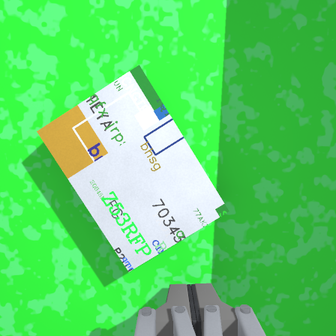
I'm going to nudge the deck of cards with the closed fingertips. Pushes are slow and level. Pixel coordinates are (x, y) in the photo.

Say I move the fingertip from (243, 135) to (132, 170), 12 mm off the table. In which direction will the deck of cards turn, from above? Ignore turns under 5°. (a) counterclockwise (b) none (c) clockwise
b
